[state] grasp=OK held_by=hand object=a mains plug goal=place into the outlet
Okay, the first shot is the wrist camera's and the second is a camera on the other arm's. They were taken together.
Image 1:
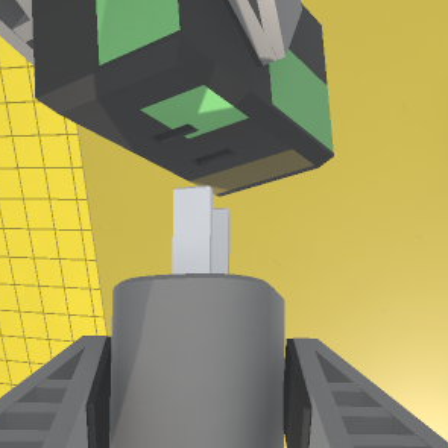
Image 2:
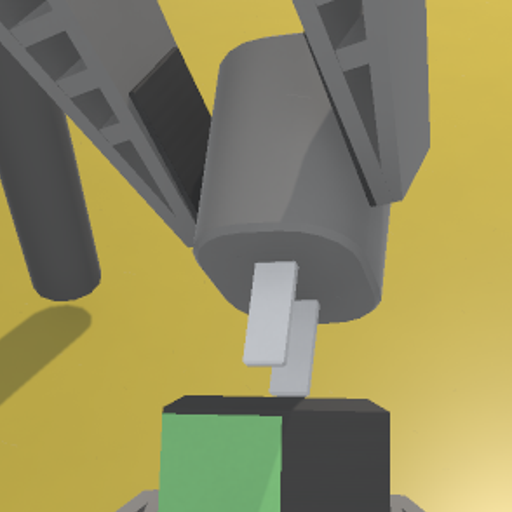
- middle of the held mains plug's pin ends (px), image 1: (203, 198)
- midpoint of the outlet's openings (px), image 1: (194, 146)
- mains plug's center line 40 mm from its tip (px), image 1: (200, 431)
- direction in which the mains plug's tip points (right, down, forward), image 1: [0.01, -1.00, 0.08]
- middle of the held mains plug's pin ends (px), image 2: (277, 381)
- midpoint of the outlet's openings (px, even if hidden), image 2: (286, 448)
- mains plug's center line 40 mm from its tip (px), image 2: (305, 146)
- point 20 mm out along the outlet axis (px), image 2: (288, 323)
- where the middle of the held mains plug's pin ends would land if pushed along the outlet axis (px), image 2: (275, 446)
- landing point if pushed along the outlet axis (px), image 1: (199, 142)
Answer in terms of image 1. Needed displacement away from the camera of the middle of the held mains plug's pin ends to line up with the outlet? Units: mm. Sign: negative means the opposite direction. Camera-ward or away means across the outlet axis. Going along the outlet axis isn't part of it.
+1.5
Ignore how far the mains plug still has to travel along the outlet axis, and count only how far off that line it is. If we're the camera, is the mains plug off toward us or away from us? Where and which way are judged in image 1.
toward us
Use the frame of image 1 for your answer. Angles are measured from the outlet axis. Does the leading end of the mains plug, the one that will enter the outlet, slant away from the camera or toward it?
toward
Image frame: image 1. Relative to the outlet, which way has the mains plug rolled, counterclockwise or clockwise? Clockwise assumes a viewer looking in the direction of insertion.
clockwise
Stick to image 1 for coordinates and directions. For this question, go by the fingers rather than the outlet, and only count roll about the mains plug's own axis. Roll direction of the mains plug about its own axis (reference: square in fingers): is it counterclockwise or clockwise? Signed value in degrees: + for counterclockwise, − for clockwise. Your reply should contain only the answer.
+15
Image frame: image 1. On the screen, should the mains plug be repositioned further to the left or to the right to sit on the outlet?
It should be repositioned further to the left.
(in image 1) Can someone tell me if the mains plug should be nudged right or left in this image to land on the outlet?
It should be nudged left.
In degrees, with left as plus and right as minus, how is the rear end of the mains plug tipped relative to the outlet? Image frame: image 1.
+5°
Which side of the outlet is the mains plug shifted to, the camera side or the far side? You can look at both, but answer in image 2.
The camera side, 0.8 mm.
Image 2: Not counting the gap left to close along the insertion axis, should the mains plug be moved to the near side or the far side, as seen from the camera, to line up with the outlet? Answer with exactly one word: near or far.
far
